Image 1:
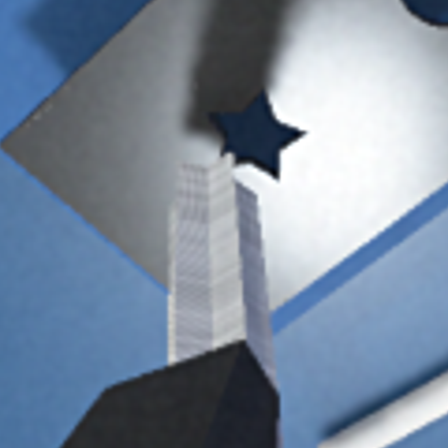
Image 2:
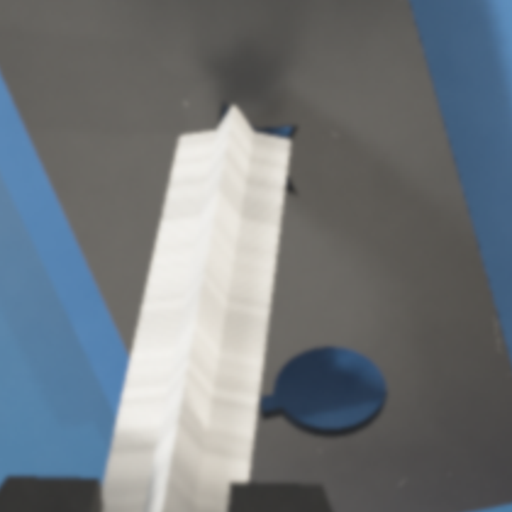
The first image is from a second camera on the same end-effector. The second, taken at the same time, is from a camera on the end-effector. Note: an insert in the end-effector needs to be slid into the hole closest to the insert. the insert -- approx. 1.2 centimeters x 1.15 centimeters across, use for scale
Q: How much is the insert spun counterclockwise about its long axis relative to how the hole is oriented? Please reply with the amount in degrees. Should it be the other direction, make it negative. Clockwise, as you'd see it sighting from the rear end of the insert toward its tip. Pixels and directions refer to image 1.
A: -17.7
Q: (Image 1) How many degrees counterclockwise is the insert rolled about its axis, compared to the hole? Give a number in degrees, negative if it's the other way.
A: -17.7
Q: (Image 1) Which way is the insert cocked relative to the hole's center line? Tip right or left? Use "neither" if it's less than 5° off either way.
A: left
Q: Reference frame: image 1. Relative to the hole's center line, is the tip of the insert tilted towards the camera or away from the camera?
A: away
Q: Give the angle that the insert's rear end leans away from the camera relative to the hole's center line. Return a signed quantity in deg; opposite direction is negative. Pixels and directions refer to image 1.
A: -3.1
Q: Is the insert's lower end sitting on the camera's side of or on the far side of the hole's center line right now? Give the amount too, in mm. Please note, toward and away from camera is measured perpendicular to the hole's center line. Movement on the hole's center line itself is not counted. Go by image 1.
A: 3.8 mm to the far side
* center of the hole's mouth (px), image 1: (255,137)
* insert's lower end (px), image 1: (211,188)
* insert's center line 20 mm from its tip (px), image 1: (214,268)
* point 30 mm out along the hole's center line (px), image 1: (232,256)
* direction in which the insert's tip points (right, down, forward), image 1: [-0.09, -0.54, 0.84]
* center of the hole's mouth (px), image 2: (243,159)
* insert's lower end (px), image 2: (235,153)
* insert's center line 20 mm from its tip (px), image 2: (215,269)
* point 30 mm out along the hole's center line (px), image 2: (226,299)
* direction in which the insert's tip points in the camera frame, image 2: [0.09, -0.67, 0.74]
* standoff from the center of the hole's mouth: 9.6 mm
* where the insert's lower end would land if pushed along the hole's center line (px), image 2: (240,114)
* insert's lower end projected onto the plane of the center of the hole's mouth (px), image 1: (219,154)
